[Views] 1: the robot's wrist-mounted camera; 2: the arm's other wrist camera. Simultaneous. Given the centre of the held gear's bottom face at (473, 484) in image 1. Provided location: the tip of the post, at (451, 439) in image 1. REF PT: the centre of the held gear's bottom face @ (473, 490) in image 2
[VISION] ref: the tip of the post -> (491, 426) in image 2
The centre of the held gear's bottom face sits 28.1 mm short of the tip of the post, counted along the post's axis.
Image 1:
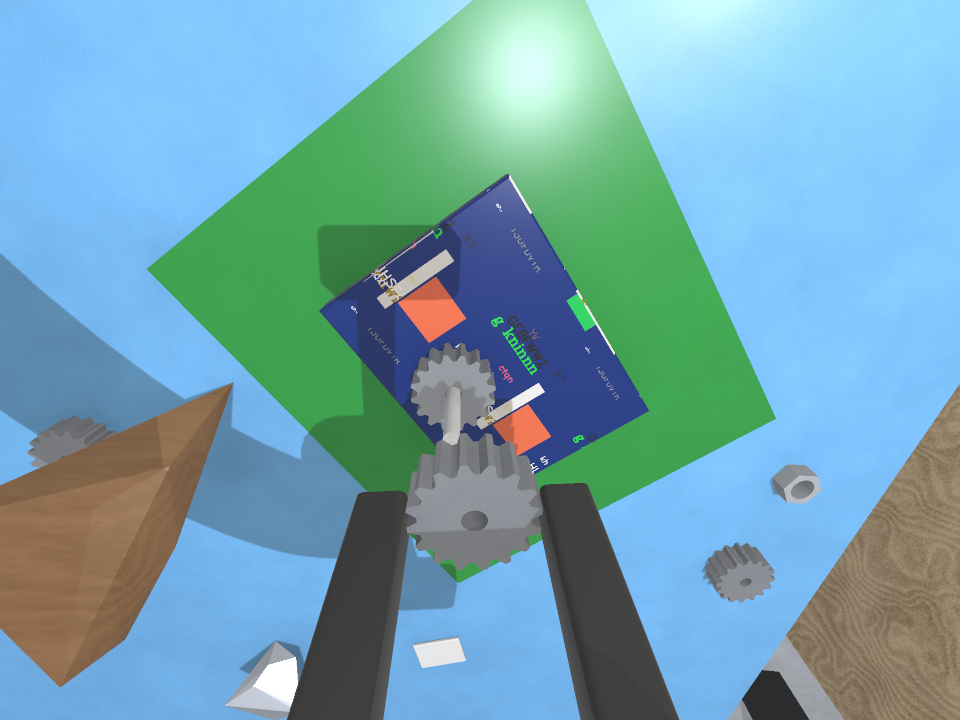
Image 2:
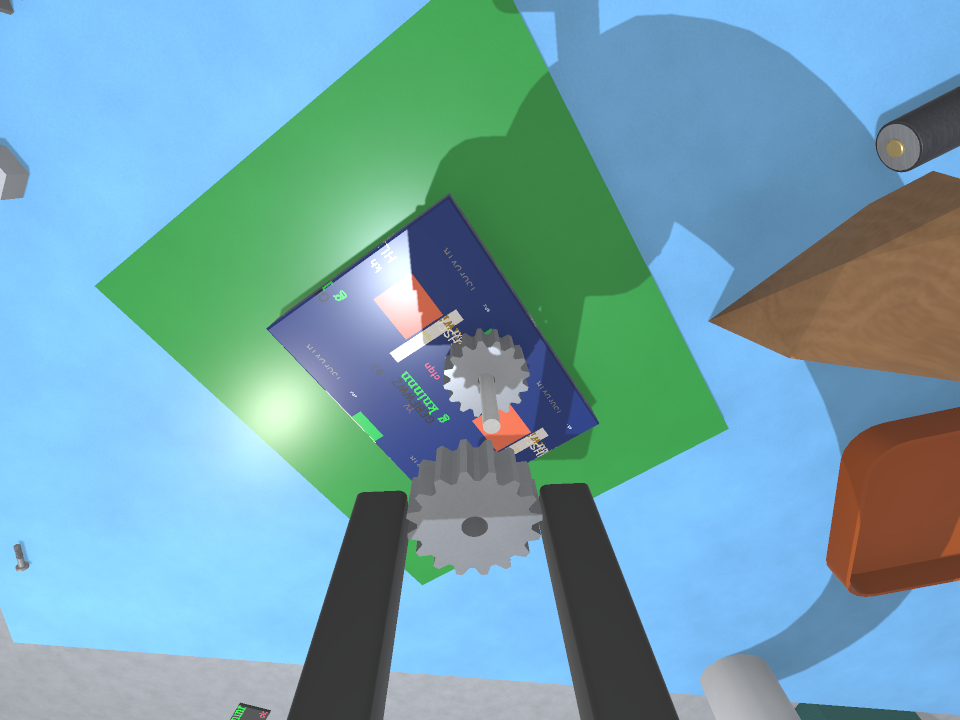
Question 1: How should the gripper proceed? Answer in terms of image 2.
Move the held gear 7.2 mm to the right and 2.7 mm toward the viewer. Then push it straight on.
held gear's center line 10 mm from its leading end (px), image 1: (474, 509)
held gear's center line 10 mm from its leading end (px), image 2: (474, 515)
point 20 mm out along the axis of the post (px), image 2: (495, 463)
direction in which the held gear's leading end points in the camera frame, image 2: [-0.04, -0.41, 0.91]
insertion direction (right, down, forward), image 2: [-0.04, -0.43, 0.90]
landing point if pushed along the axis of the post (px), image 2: (471, 434)
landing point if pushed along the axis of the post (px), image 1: (471, 431)
